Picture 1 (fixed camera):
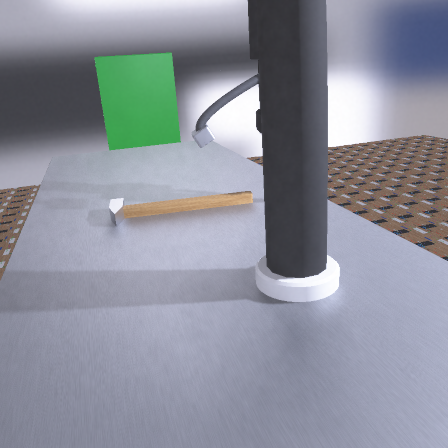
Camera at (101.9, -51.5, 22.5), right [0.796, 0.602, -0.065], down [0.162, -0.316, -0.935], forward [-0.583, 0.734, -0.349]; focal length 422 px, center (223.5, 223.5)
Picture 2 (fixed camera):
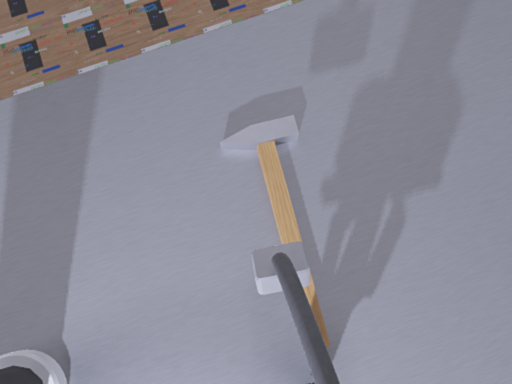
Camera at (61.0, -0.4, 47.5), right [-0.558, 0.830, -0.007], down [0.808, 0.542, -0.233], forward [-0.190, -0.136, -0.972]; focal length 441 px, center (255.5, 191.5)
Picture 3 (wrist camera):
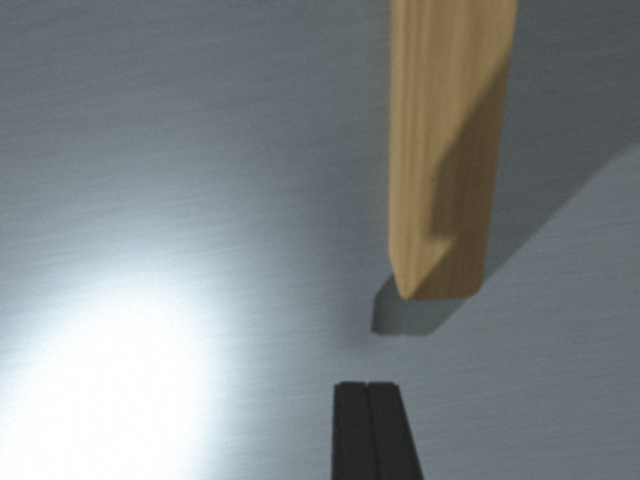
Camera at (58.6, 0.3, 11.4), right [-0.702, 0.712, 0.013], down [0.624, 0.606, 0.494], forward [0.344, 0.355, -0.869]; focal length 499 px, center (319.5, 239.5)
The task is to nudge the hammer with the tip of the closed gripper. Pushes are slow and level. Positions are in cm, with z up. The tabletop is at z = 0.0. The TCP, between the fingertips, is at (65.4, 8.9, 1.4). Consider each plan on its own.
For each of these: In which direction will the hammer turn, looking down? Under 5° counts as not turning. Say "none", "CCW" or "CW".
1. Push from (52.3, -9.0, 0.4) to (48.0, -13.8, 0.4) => CW
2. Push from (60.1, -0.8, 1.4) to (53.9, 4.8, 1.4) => CCW
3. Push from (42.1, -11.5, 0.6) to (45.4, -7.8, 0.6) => CW
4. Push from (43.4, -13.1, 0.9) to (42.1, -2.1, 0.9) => CW
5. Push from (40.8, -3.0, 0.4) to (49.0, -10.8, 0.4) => CCW
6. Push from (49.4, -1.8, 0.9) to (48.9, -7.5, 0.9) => CW
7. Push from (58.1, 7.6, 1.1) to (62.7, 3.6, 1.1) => CW
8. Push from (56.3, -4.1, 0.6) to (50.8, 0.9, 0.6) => CCW
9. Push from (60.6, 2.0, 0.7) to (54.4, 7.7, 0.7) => CCW
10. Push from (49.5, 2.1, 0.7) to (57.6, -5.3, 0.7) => CW
